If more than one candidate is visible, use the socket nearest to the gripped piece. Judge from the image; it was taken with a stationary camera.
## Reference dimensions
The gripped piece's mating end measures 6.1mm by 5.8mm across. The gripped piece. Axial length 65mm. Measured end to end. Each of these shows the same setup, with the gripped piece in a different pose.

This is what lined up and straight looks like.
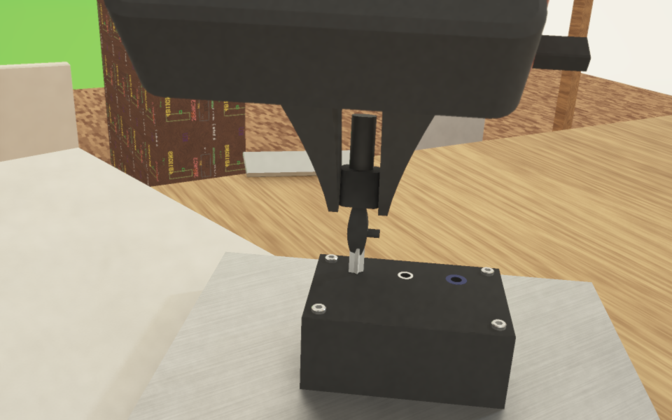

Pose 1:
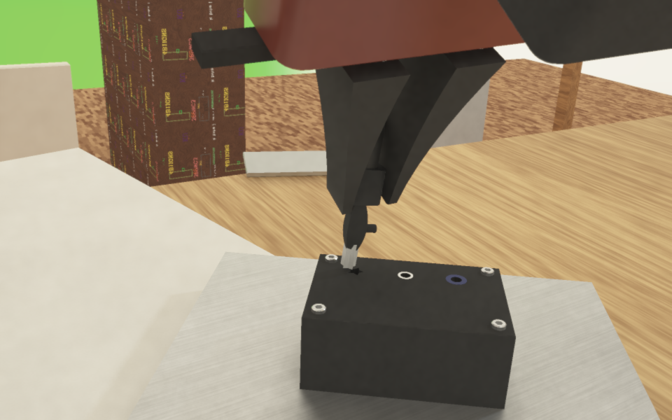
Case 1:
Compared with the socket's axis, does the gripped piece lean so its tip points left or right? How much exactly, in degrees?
left, 6°
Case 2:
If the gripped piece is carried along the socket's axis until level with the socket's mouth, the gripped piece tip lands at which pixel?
(347, 269)
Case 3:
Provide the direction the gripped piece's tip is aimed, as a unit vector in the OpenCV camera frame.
[-0.15, 0.90, 0.41]
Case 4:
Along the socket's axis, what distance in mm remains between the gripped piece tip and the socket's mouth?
2 mm

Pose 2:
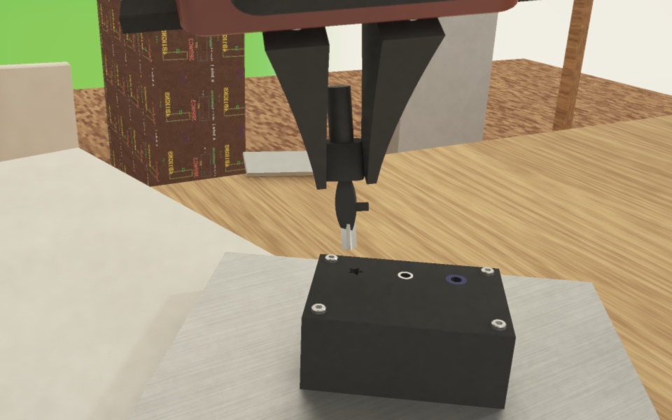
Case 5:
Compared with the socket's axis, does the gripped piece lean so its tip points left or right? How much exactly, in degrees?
right, 6°
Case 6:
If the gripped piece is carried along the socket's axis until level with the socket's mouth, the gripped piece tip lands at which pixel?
(347, 270)
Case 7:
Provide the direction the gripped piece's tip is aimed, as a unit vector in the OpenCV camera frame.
[0.07, 0.94, 0.34]
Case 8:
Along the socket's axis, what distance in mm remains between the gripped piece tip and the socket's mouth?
10 mm

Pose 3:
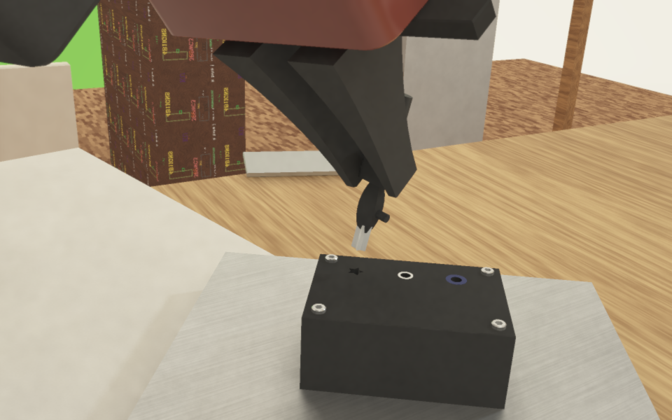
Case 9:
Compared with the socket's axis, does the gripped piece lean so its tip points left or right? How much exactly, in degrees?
left, 11°
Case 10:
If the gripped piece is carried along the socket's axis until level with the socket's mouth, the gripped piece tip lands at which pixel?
(357, 270)
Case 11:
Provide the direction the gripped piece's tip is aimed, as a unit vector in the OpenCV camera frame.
[-0.23, 0.89, 0.38]
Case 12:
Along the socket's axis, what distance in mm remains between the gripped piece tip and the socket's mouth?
10 mm

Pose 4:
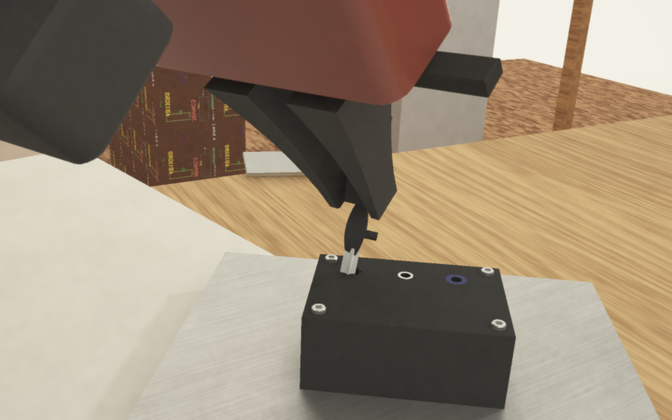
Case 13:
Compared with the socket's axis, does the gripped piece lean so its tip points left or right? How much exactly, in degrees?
left, 8°
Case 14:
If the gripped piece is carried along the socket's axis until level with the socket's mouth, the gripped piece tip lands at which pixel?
(346, 273)
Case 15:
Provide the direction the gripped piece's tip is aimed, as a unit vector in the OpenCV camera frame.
[-0.19, 0.95, 0.26]
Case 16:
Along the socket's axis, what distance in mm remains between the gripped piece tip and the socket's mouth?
1 mm

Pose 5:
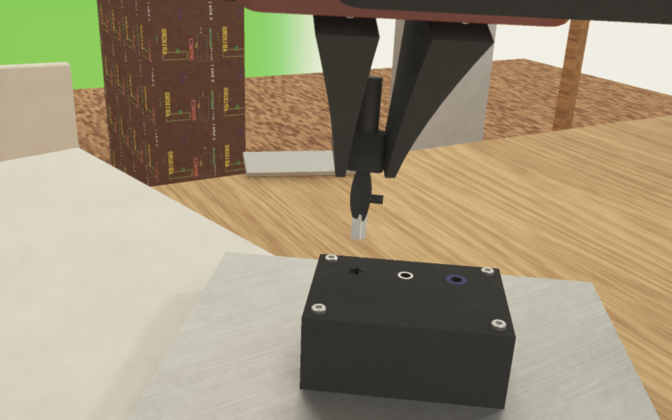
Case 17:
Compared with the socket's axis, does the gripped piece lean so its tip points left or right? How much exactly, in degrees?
left, 1°
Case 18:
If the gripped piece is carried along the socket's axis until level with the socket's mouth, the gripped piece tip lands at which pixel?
(355, 268)
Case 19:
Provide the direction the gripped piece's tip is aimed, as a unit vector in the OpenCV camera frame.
[-0.06, 0.93, 0.36]
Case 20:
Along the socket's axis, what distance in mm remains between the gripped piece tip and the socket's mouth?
14 mm
